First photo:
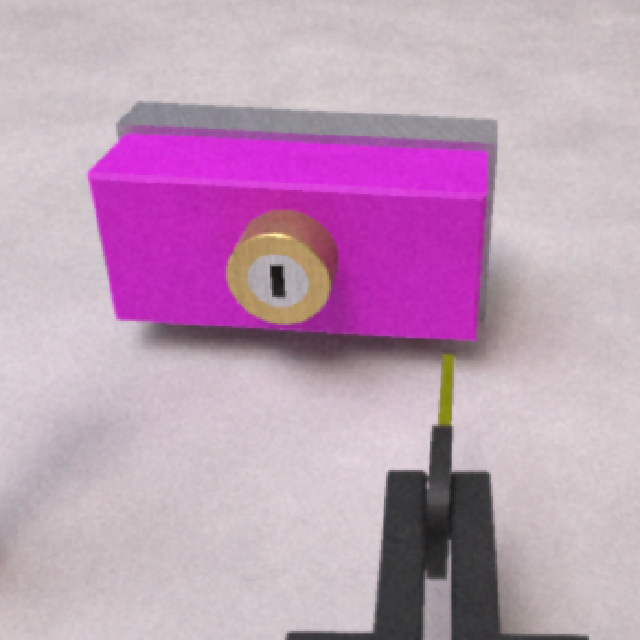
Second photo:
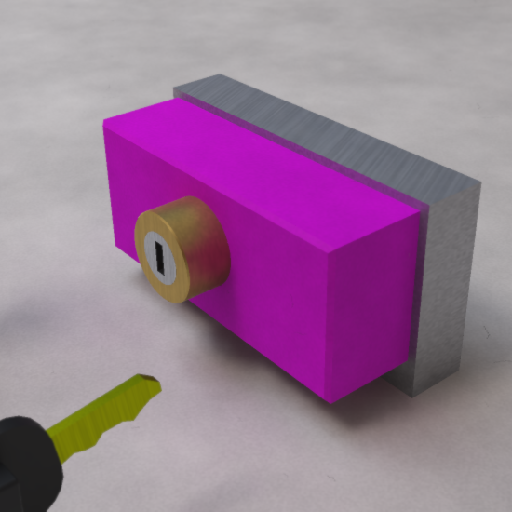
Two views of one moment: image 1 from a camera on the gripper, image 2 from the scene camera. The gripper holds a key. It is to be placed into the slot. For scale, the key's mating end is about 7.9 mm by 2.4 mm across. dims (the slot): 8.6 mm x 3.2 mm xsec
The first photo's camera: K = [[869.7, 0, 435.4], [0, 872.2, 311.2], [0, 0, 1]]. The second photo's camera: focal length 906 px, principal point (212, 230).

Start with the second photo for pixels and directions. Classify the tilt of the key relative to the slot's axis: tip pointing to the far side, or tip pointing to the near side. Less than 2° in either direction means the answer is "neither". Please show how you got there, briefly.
If it were straight, the key would be seen about 67° from end-on
It's seen about 72° from end-on
Its rear end leans 72 - 67 = 5° to the far side, so its tip points to the near side
Answer: Near side
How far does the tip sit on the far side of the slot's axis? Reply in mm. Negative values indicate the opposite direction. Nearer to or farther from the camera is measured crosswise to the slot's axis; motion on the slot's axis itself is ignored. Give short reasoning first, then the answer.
The second photo: tip at (157, 383), slot at (160, 258)
The first photo: tip at (449, 358), slot at (278, 281)
Let g be the gap along the axis, d the offset away from the second photo's camera, and s the offset downward in the second photo
s ≈ 24.6 mm
In the second photo it looks 9.6 mm out along the axis: 0.89 g + 0.45 d - 0.03 s = 9.6
In the first photo it looks 36.9 mm across the axis (right is positive): -0.48 d + 0.88 s = 36.9
Solving: g = 27.7 mm, d = -31.8 mm
Answer: -31.8
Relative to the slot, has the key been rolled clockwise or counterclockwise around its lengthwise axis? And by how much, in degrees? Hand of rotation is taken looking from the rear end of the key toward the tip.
1° counterclockwise
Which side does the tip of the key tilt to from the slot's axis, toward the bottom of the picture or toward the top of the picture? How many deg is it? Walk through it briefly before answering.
Tip at (157, 383)
30 mm back along its center line: (22, 468)
If it were straight, that would be at (18, 451)
The difference has a component of 18.5 px toward the bottom of the picture
At about 5.6 px/mm, that's 18.5 / 5.6 = 3.3 mm
Its rear end leans asin(3.3 / 30) = 6° that way, so its tip points toward the top of the picture
Answer: 6° up
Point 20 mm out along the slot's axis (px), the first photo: (257, 329)
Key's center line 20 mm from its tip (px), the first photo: (444, 434)
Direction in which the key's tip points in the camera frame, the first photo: [0.06, -0.64, 0.76]
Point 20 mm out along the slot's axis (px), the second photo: (88, 287)
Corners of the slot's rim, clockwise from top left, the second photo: (155, 240), (162, 245), (164, 276), (157, 270)
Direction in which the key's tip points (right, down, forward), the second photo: [0.79, -0.44, 0.44]
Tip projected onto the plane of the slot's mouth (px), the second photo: (266, 330)
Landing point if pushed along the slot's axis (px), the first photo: (454, 288)
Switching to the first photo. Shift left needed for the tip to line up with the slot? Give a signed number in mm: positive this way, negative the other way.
39.2
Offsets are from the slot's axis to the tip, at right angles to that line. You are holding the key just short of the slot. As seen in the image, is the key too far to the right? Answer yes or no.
Yes
